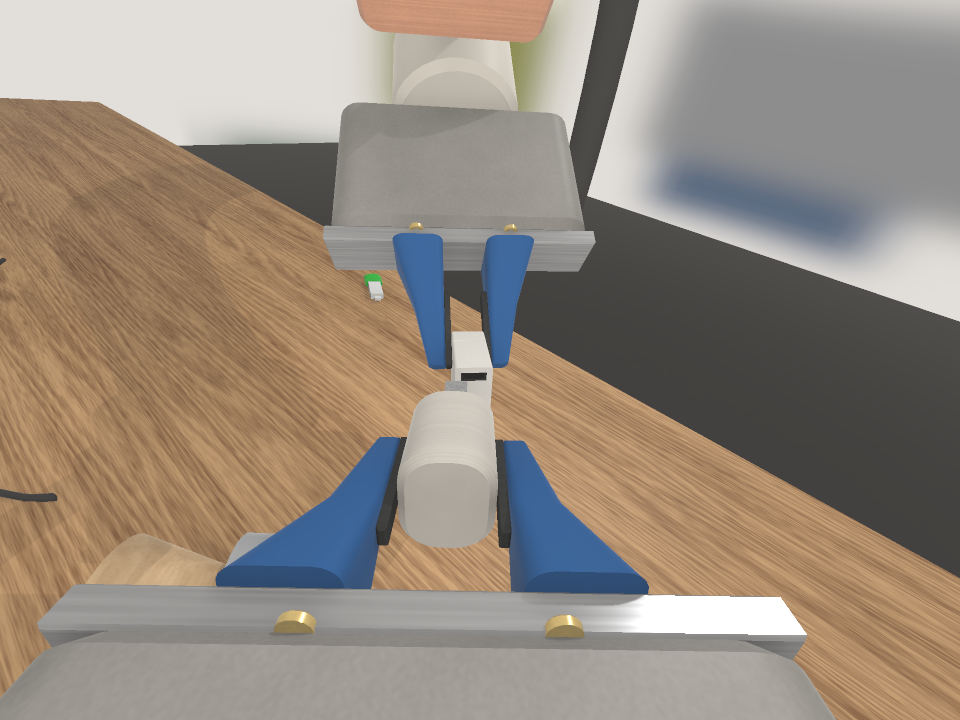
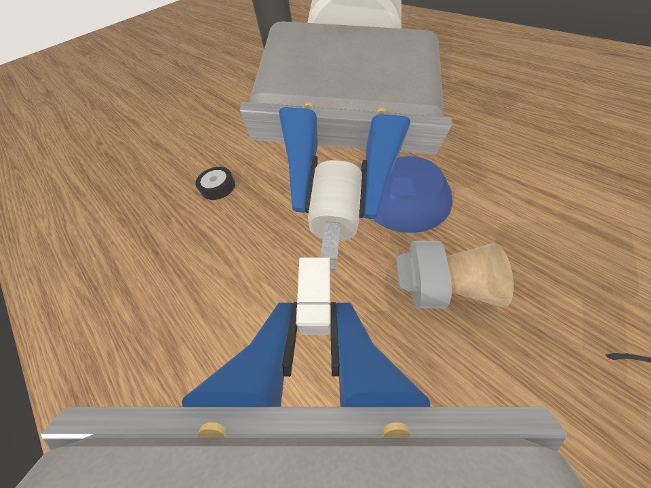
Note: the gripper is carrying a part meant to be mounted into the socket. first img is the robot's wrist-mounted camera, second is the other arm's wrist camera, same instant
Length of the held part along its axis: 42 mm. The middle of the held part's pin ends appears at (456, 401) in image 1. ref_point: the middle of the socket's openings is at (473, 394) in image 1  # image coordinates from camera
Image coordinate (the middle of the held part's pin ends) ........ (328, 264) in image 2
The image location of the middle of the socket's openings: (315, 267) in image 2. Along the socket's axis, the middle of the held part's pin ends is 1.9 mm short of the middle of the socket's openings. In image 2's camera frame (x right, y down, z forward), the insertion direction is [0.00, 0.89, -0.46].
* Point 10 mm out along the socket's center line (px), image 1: (476, 414)
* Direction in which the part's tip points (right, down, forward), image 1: [-0.01, -0.43, 0.90]
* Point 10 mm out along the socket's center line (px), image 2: (315, 245)
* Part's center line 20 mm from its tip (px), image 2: (333, 219)
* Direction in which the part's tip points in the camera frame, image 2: [-0.11, 0.92, -0.37]
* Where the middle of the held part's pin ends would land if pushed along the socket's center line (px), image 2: (328, 268)
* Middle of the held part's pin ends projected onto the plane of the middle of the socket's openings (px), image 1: (455, 397)
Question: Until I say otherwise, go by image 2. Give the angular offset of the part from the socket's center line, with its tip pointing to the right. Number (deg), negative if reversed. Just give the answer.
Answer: -6
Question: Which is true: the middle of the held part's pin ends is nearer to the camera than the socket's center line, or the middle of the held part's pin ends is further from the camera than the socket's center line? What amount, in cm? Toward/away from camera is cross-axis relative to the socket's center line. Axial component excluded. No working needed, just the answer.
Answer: 0.10 cm further
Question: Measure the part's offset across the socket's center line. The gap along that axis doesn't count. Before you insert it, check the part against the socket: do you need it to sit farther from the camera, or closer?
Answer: Closer
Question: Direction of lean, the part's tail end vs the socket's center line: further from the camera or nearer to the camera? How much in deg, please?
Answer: 6° nearer
